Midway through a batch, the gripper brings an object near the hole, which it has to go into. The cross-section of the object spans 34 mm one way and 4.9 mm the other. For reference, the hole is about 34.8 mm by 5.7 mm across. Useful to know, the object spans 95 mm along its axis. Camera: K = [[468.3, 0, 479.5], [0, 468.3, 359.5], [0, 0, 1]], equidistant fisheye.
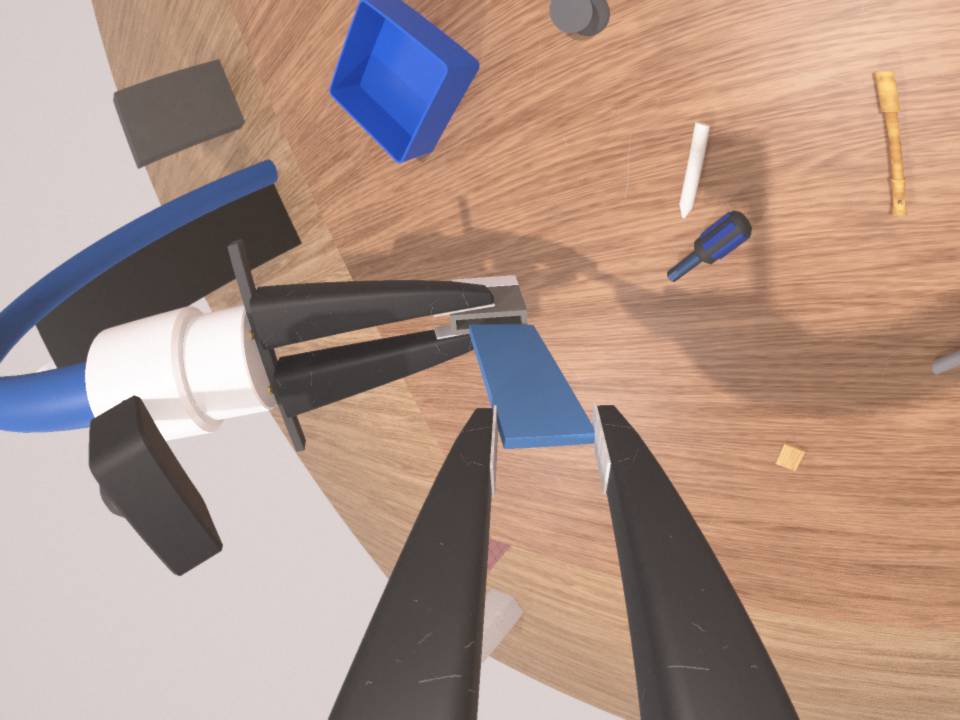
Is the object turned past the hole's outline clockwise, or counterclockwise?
clockwise
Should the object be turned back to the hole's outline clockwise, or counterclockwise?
counterclockwise
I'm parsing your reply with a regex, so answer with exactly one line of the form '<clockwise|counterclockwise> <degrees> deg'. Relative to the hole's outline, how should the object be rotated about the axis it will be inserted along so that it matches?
counterclockwise 7 deg
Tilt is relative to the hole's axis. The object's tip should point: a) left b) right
b
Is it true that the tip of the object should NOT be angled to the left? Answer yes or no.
yes
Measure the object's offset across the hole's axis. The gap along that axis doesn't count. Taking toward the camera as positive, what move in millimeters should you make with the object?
3 mm
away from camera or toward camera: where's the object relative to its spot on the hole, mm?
away from camera, 3 mm
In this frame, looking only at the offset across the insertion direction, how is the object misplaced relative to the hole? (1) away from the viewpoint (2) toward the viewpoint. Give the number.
1
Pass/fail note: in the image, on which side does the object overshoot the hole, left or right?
Right
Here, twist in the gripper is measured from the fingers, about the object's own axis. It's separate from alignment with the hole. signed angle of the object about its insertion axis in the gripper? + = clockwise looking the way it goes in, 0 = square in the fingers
+7°
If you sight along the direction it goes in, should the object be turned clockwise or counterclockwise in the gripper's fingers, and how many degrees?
Counterclockwise, 7 degrees
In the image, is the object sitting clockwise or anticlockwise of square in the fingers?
clockwise
